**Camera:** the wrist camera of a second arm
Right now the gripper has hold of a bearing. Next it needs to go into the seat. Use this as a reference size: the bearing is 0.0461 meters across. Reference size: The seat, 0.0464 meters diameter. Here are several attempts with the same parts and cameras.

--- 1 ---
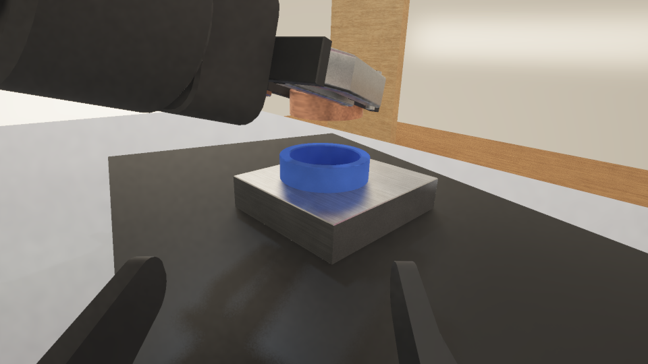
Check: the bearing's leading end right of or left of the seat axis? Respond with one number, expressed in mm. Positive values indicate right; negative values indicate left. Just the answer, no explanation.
0.0
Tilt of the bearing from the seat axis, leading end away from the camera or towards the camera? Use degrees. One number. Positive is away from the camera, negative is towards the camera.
0
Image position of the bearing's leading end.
[326, 114]
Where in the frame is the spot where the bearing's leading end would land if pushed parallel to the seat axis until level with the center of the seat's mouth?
[324, 153]

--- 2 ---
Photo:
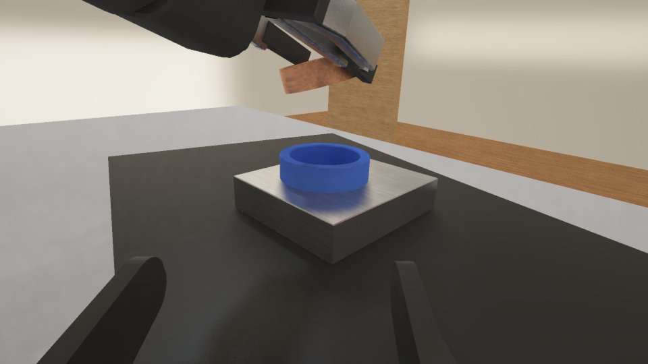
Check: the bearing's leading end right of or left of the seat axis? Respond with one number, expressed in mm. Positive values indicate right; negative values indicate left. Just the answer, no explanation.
-3.2
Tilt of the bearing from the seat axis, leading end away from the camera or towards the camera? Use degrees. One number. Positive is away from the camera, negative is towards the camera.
0
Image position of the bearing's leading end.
[322, 83]
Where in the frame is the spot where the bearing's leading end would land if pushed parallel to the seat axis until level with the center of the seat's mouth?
[320, 154]

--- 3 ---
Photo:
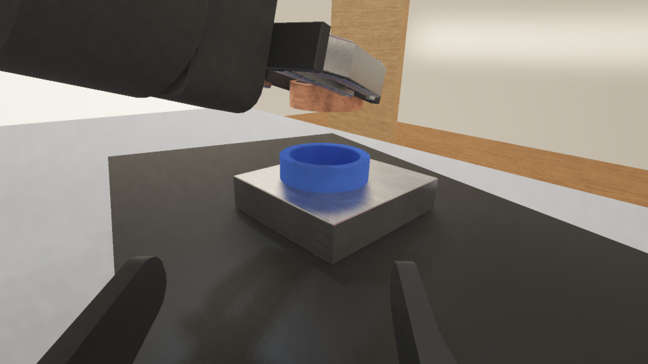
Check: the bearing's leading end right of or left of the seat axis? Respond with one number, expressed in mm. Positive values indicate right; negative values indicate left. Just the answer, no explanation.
0.0
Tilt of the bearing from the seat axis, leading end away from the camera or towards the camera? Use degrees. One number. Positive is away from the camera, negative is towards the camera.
0
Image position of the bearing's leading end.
[326, 106]
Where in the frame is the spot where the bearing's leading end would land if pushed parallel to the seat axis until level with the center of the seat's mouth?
[324, 153]

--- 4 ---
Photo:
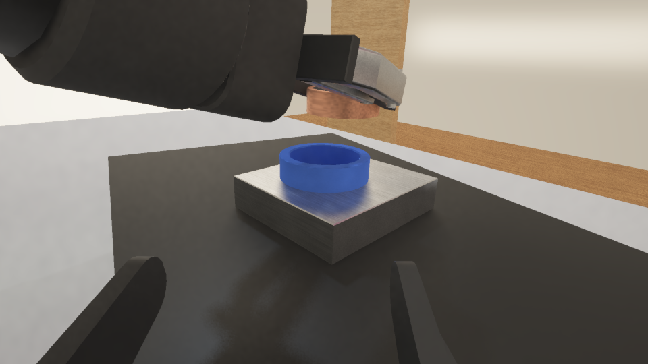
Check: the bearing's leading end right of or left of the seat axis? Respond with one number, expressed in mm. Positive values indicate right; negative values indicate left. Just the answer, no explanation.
10.5
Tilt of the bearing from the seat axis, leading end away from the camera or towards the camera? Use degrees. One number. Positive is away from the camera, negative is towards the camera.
0
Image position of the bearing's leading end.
[342, 112]
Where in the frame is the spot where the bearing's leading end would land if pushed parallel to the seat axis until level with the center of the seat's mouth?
[340, 153]

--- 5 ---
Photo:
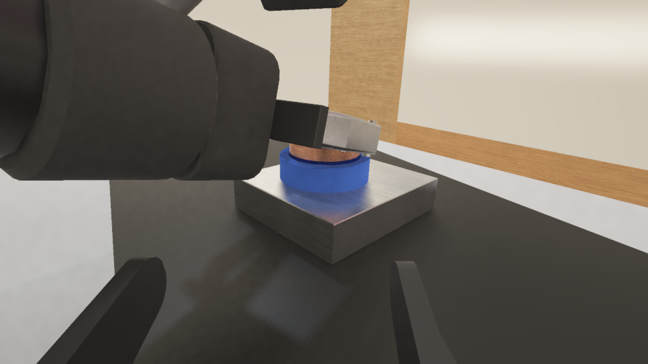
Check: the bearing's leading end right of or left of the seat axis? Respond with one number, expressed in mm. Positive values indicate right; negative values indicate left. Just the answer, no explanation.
0.0
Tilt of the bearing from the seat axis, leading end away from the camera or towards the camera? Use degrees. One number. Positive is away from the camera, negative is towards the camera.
0
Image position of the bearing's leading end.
[324, 151]
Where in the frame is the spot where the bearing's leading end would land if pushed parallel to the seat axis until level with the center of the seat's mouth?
[324, 153]

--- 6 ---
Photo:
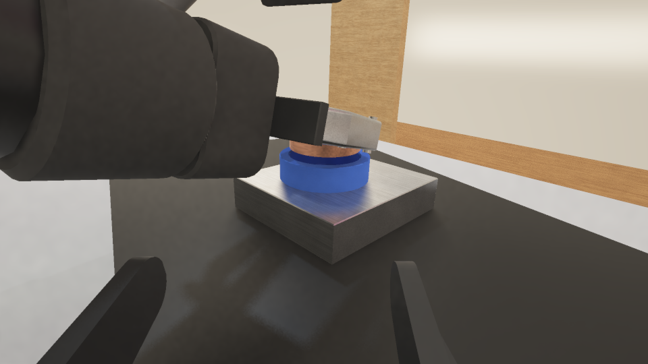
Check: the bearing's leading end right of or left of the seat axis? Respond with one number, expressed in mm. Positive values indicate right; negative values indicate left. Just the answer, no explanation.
0.0
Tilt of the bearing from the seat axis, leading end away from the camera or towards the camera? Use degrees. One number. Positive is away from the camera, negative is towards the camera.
0
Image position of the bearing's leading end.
[325, 147]
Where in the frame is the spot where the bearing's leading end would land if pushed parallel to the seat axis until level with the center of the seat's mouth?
[324, 153]

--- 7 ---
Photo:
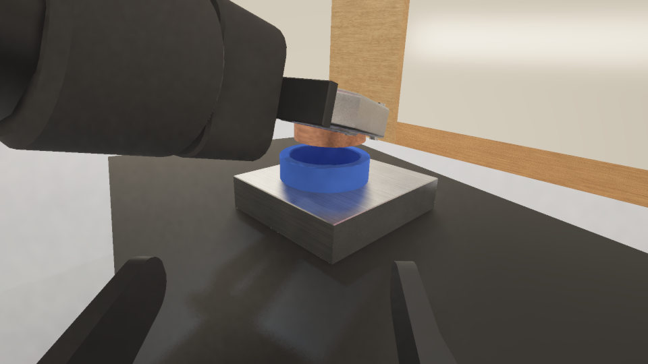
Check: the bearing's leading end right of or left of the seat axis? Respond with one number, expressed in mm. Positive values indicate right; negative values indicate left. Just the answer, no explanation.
2.9
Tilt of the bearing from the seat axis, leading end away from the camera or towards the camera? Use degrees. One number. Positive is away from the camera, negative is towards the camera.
0
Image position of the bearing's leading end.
[329, 138]
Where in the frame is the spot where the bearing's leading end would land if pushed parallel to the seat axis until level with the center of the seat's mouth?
[329, 154]
